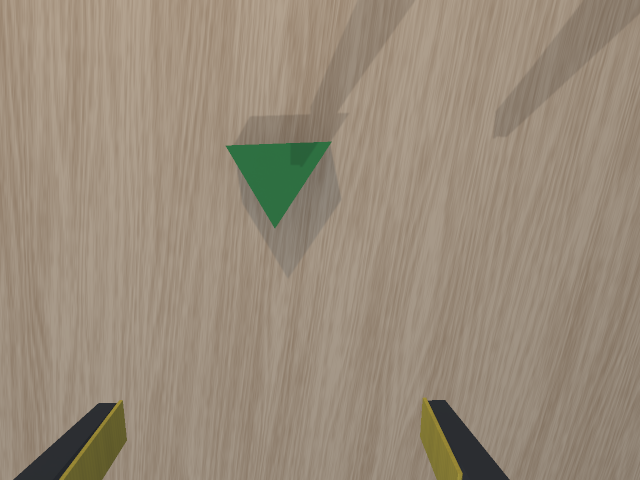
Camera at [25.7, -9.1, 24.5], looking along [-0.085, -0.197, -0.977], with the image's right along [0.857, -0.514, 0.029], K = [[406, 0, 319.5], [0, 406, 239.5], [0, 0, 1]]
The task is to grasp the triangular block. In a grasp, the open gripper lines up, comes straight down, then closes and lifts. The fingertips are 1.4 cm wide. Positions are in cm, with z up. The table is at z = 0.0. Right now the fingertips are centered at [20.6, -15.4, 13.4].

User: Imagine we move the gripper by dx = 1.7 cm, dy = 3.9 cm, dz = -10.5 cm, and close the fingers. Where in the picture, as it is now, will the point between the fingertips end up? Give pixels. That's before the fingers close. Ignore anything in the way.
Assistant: [277, 224]

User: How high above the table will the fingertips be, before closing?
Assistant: 2.9 cm

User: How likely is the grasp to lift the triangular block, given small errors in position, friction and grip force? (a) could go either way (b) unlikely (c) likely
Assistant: b
